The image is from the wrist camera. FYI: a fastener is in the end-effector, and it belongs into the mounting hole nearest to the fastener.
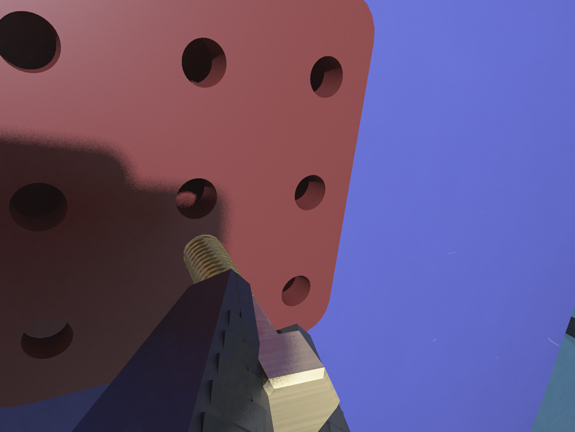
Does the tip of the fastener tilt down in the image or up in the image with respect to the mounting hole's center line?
Up
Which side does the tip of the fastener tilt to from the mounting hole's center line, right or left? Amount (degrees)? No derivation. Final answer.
Right, 7°
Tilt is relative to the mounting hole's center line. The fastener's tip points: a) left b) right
b
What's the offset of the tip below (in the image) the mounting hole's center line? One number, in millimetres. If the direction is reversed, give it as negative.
6.2
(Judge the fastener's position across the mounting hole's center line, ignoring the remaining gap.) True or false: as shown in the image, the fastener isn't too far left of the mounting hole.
False
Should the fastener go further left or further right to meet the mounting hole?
right
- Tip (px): (202, 251)
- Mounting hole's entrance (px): (196, 198)
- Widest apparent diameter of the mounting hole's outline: 43 px
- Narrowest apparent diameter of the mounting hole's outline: 38 px
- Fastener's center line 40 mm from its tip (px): (284, 404)
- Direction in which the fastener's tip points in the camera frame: [-0.41, -0.40, 0.82]
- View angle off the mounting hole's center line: 27°
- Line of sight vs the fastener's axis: 32°
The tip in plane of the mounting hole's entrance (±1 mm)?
No
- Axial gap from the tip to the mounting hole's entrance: 12.4 mm
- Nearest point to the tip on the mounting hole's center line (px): (219, 218)
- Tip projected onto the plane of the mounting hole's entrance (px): (181, 228)
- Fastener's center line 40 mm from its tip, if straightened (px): (318, 379)
